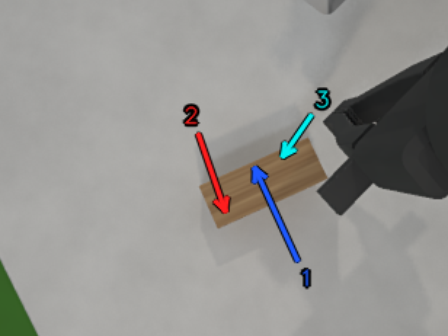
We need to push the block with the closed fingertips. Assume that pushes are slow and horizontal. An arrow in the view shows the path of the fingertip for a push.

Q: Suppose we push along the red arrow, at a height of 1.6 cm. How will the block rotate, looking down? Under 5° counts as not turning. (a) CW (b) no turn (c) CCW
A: c

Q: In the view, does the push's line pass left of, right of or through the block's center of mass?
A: Left of it

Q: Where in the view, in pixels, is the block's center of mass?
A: [260, 185]

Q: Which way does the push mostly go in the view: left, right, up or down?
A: down

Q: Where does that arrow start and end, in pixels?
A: From [198, 134] to [225, 210]
